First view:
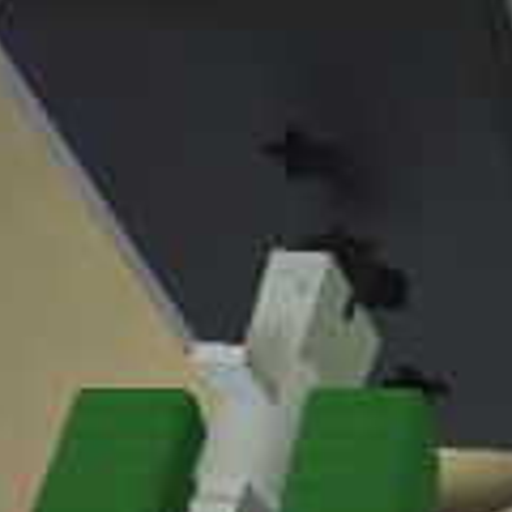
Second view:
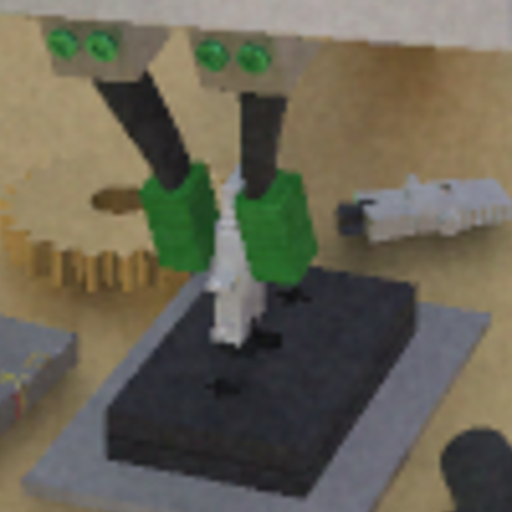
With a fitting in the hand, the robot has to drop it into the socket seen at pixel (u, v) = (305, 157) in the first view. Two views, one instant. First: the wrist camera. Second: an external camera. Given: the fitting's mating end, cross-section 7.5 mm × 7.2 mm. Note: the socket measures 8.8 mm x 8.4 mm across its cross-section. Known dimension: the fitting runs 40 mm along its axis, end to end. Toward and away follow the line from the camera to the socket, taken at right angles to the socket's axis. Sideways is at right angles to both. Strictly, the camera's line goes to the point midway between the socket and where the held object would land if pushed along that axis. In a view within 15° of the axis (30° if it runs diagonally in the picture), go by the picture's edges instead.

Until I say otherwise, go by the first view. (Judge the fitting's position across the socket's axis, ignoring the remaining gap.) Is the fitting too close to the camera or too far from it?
Too far
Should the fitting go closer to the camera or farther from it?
Closer
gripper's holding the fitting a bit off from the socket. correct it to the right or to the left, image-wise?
to the left
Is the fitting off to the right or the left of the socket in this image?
The right
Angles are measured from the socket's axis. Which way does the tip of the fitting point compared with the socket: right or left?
Right
